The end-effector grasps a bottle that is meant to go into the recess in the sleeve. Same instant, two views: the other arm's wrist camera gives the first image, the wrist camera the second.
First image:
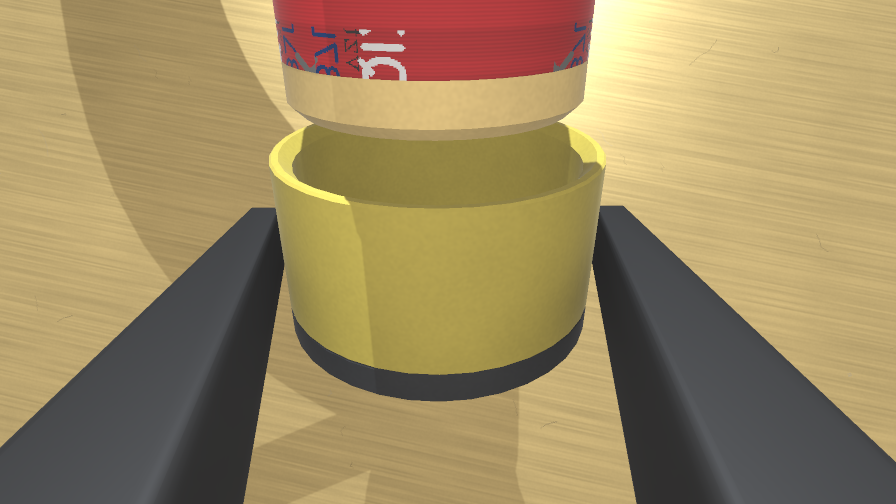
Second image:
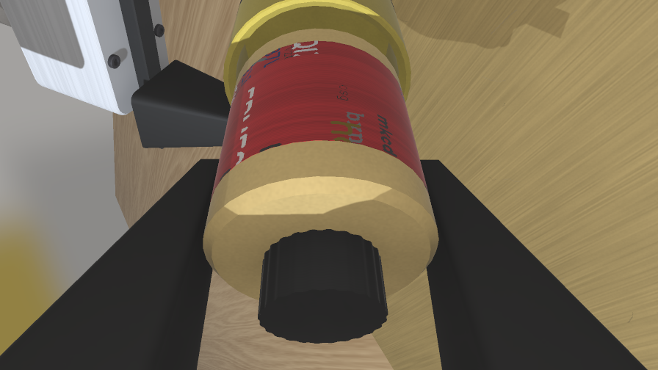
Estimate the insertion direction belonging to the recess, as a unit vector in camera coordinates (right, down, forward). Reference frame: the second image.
[-0.03, -0.75, 0.66]
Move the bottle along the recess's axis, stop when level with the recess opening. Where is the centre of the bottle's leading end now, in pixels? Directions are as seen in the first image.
x=436, y=144
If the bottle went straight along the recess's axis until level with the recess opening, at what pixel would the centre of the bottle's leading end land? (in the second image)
x=318, y=88
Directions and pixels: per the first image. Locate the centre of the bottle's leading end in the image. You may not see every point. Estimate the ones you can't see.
x=436, y=102
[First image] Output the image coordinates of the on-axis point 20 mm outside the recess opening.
x=437, y=20
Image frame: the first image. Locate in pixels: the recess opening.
x=438, y=144
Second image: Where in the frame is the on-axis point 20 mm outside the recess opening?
x=318, y=132
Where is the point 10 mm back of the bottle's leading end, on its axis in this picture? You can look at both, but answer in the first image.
x=435, y=39
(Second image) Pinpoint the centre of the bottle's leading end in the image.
x=318, y=103
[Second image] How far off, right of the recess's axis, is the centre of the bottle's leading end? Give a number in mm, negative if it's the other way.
0.0
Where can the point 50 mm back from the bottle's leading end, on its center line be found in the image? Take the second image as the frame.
x=321, y=247
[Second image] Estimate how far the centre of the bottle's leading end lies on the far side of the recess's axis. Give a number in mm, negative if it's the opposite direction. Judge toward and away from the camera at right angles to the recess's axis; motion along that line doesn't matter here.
-0.3
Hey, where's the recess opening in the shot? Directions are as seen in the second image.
x=318, y=89
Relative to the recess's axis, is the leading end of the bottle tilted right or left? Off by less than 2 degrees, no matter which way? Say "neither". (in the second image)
neither
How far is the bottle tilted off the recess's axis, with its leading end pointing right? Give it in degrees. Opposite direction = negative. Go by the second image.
0
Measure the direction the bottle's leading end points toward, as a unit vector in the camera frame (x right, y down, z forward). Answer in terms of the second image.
[-0.03, -0.75, 0.66]
